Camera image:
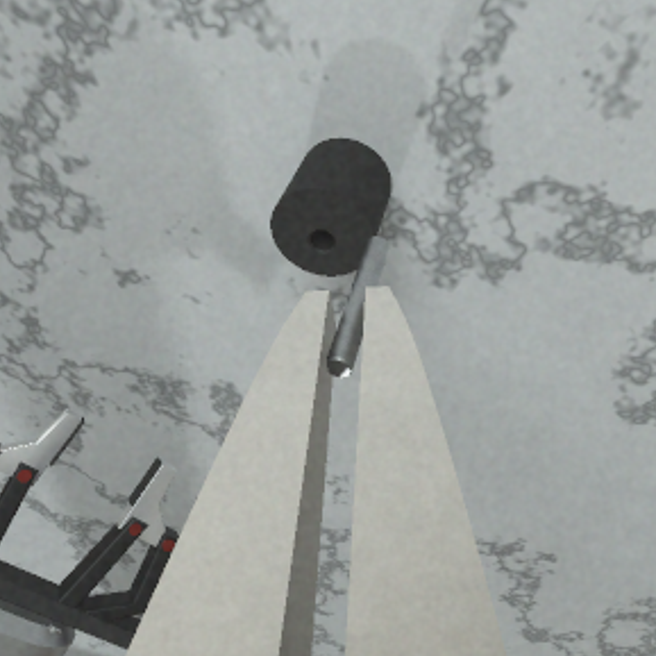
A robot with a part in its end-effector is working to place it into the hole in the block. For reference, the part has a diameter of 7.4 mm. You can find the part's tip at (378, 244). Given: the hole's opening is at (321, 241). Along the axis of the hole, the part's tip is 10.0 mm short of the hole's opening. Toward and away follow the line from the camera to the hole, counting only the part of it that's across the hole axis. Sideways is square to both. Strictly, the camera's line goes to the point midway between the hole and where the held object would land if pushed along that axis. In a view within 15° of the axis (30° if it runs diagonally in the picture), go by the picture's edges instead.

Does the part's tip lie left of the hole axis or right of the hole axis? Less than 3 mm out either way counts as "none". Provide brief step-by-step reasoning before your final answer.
Tip at (378, 244), hole at (321, 241)
Gap along the axis ≈ 10.0 mm
Pushed straight in, it lands at (383, 228)
Its miss has a component of 52.7 px right
Scale that way ≈ 2.94 px/mm
Offset = 52.7 / 2.94 = 17.9 mm
Answer: Right
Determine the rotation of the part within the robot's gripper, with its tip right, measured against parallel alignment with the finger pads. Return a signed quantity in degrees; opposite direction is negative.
10
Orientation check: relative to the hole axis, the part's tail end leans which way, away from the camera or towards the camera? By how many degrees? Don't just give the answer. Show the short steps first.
Tip at (378, 244)
50 mm back along its center line: (343, 353)
If it were straight, that would be at (343, 351)
The difference has a component of 1.4 px away from the camera
At about 2.65 px/mm, that's 1.4 / 2.65 = 0.5 mm
Its tail end leans asin(0.5 / 50) = 1° that way, so its tip points towards the camera
Answer: 1° away
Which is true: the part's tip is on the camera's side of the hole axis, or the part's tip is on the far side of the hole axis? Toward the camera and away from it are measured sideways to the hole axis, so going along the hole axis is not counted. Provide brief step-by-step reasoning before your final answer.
Tip at (378, 244), hole at (321, 241)
Gap along the axis ≈ 10.0 mm
Pushed straight in, it lands at (383, 228)
Its miss has a component of 35.1 px towards the camera
Scale that way ≈ 2.35 px/mm
Offset = 35.1 / 2.35 = 14.9 mm
Answer: Camera's side
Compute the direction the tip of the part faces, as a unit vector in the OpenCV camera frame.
[0.13, -0.61, 0.78]
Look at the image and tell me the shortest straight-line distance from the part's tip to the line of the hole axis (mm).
23.3
